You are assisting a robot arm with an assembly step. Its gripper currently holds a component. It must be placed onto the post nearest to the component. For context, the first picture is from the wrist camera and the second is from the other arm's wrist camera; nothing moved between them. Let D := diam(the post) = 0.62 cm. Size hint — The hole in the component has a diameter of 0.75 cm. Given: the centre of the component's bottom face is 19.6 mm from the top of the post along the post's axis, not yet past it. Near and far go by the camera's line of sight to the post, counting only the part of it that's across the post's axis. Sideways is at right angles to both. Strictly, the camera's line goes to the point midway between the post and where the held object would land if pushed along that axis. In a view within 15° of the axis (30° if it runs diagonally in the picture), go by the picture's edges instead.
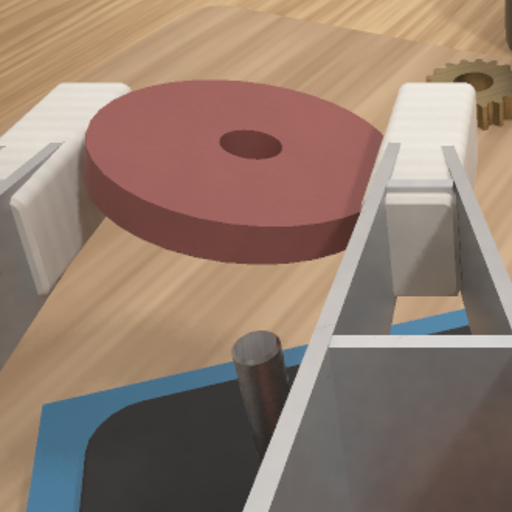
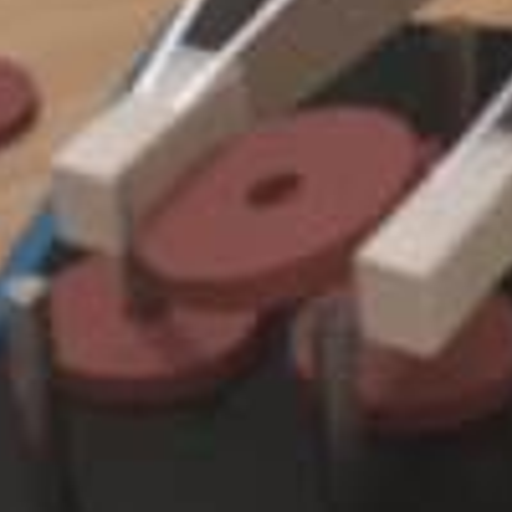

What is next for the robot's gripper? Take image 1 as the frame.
Swing the component's top 17° left, pivoting on its lower end. Shift the component 0.0032 m left and 0.0083 m towards the camera. Then push it straight on.
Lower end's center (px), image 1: x=246, y=180
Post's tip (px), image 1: x=255, y=344
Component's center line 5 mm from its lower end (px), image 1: x=251, y=145
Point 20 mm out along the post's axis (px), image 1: x=226, y=221
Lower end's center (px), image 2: x=288, y=223
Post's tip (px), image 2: x=332, y=316
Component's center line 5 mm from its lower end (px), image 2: x=275, y=190
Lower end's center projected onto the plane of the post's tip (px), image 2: x=296, y=352
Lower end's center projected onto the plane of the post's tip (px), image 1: x=271, y=297
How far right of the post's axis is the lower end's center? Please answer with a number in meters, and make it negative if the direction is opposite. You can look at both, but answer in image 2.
-0.0049
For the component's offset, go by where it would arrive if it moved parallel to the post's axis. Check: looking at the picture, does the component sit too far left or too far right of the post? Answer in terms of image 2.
Too far left
